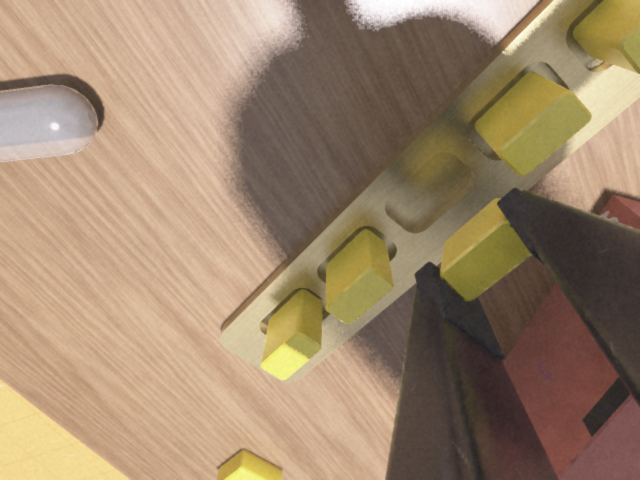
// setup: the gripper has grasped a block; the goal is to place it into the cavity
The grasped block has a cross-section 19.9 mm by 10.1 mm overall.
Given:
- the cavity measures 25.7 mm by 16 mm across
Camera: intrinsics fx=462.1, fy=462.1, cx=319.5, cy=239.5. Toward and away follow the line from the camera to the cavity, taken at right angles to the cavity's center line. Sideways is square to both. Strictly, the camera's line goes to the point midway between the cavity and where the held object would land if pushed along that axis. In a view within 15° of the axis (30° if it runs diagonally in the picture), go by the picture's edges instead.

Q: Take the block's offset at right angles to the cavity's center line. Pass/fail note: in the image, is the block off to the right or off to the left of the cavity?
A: Off to the right
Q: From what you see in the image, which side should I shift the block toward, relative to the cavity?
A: The left
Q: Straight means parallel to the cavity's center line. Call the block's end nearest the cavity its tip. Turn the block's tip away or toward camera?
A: toward
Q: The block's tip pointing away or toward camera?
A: away
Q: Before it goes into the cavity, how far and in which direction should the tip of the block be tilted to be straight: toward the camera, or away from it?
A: 18° toward the camera
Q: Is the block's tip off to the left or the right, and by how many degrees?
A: The right, 7°
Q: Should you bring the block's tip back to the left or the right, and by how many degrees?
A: The left, 7°
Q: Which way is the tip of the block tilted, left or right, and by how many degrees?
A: Right, 7 degrees
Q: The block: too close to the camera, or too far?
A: Too far
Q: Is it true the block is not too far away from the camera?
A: No
